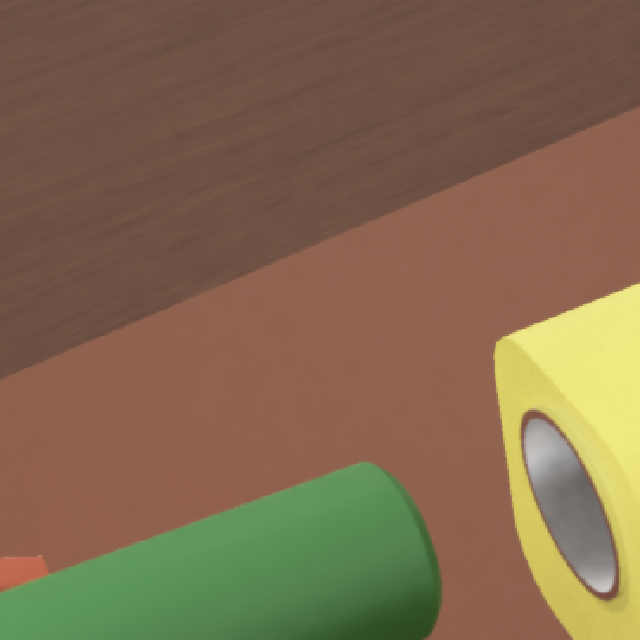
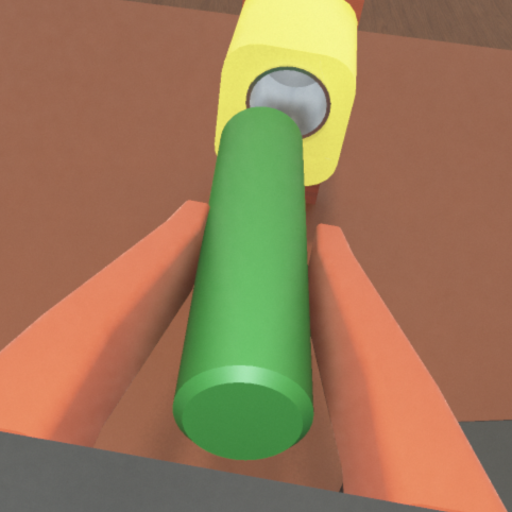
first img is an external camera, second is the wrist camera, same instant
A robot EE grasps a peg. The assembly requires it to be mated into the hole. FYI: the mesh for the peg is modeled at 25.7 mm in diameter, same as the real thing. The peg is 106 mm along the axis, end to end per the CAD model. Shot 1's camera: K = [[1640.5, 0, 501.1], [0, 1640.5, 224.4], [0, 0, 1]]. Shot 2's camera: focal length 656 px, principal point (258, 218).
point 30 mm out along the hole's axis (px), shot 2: (279, 156)
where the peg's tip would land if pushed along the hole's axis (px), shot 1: (547, 483)
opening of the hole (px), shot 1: (568, 504)
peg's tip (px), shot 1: (404, 544)
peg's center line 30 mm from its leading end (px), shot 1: (202, 623)
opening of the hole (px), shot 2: (287, 104)
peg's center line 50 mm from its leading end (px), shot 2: (255, 236)
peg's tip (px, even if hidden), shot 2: (261, 141)
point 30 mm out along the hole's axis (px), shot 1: (373, 590)
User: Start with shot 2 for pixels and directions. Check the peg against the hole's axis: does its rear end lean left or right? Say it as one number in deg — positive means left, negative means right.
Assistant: -4
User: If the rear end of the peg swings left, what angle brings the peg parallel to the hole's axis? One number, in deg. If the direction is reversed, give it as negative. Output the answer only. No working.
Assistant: 4
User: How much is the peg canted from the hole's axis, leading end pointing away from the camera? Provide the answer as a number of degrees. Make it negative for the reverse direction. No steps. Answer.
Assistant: 7
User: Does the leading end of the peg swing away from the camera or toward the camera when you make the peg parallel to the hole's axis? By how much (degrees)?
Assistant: toward, 7 degrees
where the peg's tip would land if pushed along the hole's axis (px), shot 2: (269, 103)
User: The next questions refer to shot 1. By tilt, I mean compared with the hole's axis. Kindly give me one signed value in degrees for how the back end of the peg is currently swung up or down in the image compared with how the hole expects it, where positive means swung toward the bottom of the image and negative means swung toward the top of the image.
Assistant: -2°
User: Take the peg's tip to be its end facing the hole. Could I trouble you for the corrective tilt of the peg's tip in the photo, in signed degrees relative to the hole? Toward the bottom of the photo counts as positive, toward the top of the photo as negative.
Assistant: -2°
